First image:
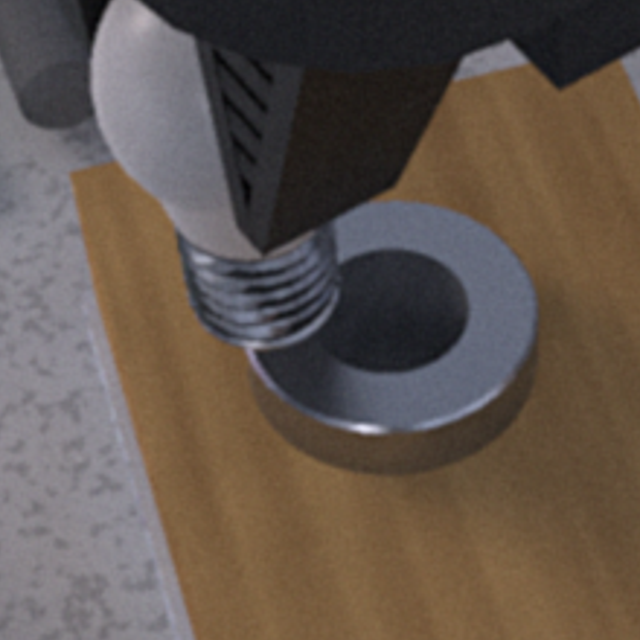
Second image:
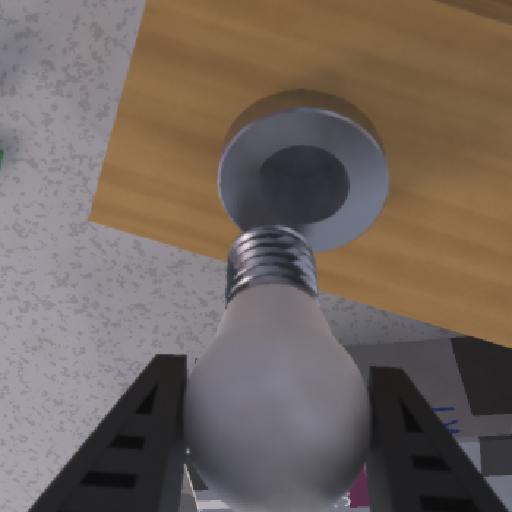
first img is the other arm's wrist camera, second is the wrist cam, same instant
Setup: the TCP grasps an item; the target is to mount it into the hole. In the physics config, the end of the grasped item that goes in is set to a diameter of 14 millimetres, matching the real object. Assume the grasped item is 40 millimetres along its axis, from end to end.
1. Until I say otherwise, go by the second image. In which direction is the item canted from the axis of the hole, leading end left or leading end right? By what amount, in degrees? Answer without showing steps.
left, 2.3°
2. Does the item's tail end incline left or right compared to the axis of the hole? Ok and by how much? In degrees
right, 2.3°
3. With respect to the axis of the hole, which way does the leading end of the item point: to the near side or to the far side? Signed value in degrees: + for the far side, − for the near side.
-2.0
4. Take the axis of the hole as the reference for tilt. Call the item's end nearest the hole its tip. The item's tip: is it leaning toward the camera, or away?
toward
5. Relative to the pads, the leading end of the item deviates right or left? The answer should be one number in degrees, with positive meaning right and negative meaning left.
-2.4
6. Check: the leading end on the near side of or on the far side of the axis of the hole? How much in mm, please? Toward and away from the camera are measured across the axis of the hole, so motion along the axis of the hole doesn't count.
far side, 10 mm
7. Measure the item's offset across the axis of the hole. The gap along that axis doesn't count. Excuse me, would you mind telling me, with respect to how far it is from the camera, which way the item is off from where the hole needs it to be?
Too far from the camera
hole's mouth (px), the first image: [389, 310]
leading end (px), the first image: [264, 291]
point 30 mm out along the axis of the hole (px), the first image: [375, 80]
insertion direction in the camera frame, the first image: [0.02, 0.57, 0.82]
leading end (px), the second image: [270, 256]
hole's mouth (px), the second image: [302, 185]
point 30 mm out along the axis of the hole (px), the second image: [308, 321]
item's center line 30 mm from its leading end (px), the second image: [276, 422]
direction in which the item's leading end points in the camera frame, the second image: [0.05, -0.44, 0.90]
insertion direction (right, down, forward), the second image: [0.09, -0.41, 0.91]
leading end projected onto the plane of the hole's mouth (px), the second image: [271, 236]
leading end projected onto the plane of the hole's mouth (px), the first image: [269, 327]
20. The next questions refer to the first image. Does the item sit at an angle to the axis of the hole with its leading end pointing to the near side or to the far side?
far side
